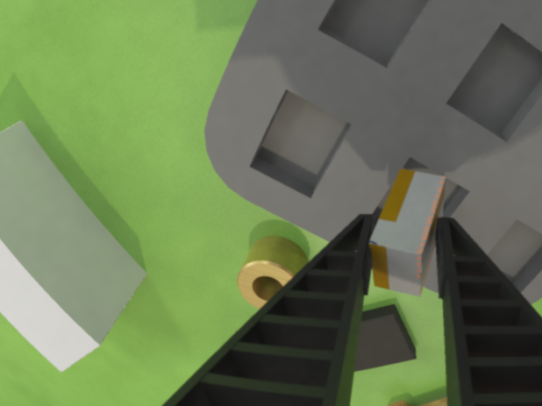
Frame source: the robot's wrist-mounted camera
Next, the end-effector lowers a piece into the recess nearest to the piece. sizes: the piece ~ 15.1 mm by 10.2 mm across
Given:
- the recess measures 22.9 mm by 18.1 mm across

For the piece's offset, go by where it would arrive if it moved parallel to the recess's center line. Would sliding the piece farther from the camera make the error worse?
No
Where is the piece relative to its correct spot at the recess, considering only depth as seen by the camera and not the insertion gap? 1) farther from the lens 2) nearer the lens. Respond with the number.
2
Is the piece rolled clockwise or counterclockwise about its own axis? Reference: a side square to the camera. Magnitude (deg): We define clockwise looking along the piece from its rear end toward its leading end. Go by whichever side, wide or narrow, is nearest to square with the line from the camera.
counterclockwise, 12°
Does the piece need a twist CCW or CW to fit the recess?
It needs a 30° twist CW.
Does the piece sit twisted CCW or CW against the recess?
It sits twisted 30° CCW.
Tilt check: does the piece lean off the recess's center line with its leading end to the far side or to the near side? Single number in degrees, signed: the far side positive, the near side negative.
-17
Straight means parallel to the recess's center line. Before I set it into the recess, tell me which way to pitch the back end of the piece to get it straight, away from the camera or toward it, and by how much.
Toward the camera by 17°
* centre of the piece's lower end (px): (422, 196)
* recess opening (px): (416, 208)
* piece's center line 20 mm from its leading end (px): (398, 265)
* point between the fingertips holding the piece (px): (406, 226)
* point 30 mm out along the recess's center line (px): (421, 281)
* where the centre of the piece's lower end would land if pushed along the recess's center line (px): (420, 178)
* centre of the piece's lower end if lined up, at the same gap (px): (417, 228)
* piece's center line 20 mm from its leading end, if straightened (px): (427, 245)
